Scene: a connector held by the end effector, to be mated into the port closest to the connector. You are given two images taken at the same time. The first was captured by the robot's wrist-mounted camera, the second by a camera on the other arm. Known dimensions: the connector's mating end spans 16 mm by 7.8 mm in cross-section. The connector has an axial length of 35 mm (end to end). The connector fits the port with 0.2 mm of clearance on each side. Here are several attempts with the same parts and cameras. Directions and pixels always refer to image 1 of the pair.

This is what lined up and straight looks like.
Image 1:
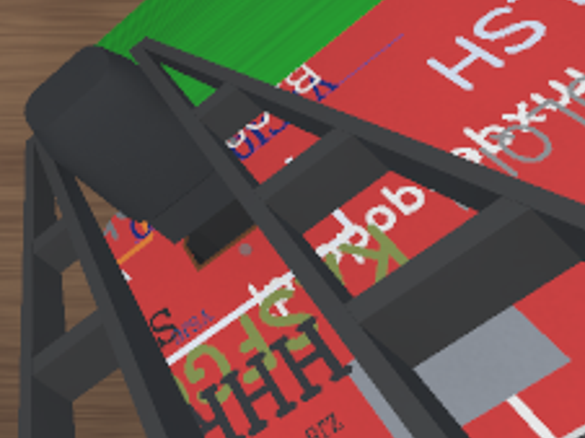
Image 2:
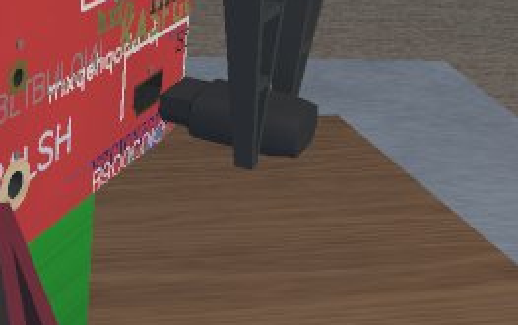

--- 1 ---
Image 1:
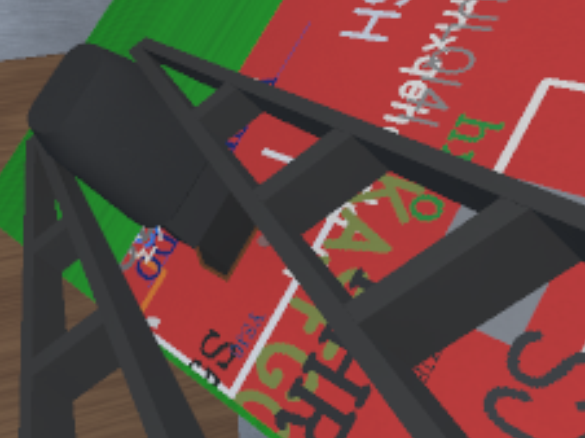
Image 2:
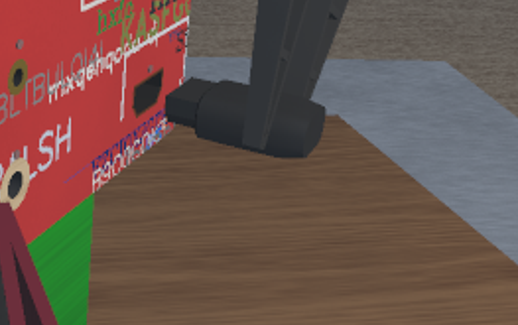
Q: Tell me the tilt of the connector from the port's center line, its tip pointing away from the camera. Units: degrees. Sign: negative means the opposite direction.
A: 0
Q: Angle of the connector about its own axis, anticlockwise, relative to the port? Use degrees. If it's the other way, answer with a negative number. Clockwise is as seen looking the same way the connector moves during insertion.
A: 0
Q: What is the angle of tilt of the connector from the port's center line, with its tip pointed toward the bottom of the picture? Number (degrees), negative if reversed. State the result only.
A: 0
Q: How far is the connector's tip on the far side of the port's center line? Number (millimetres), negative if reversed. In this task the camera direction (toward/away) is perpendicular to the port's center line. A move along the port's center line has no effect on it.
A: 0
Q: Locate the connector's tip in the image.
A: (202, 201)
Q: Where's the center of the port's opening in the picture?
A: (231, 225)

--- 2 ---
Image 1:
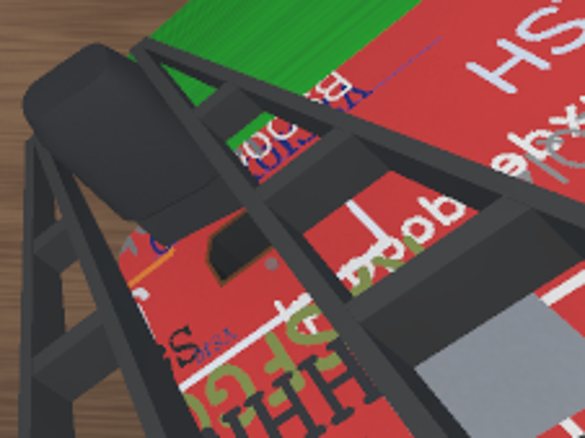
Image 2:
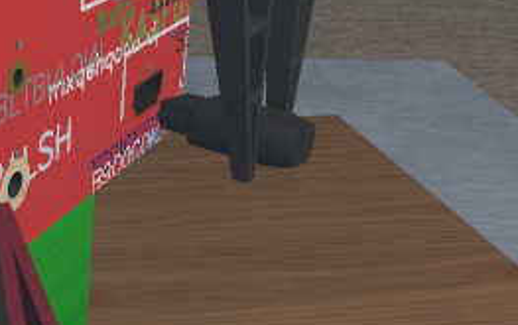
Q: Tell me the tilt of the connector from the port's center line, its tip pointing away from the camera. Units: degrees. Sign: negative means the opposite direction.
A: 0
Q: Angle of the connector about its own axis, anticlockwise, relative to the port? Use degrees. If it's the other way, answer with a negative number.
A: -10
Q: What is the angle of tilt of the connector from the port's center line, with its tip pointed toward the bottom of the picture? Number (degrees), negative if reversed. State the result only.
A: 2
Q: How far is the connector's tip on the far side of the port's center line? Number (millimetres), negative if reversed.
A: 5
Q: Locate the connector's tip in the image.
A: (200, 210)
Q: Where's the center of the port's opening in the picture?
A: (250, 234)
